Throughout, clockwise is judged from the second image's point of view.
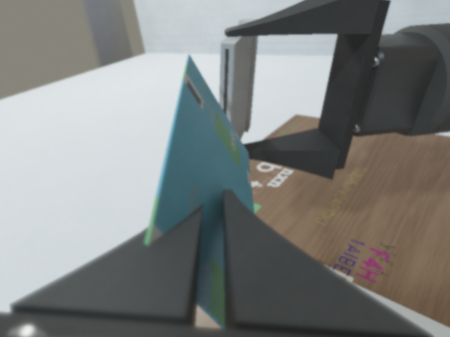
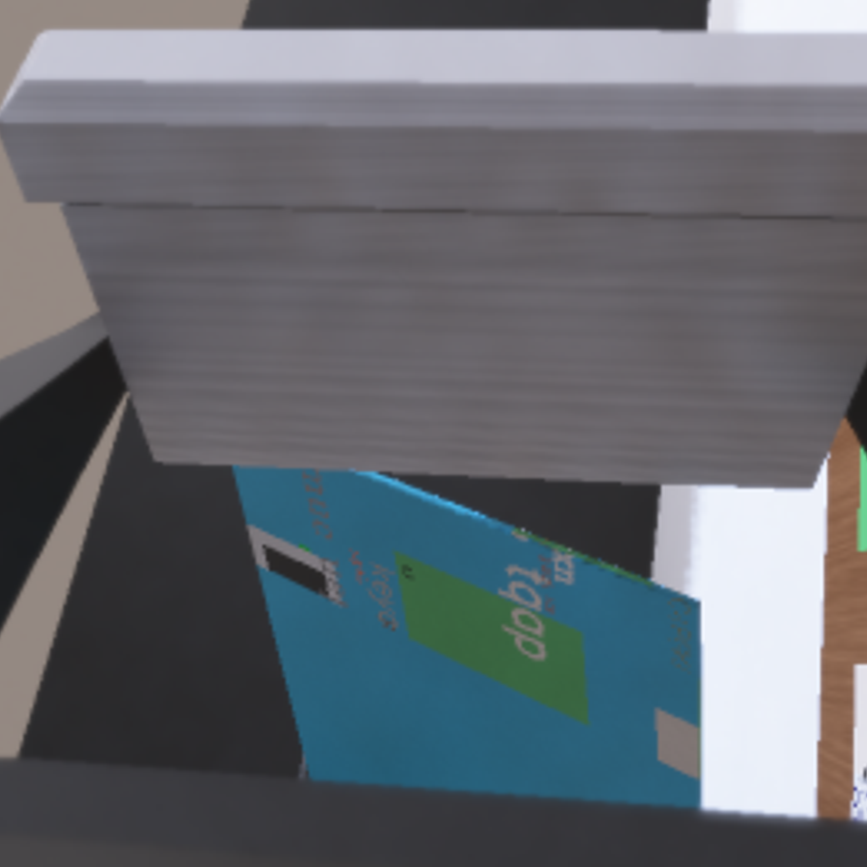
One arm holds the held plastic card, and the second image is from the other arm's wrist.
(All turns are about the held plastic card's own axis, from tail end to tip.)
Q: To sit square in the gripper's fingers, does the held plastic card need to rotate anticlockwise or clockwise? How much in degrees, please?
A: 29° anticlockwise
